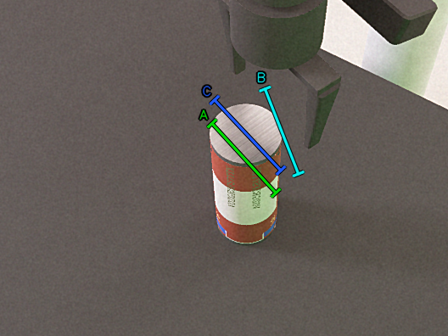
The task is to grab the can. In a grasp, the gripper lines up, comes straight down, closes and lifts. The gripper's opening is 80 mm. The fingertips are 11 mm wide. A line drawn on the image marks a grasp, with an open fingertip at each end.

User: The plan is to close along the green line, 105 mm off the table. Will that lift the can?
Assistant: Yes
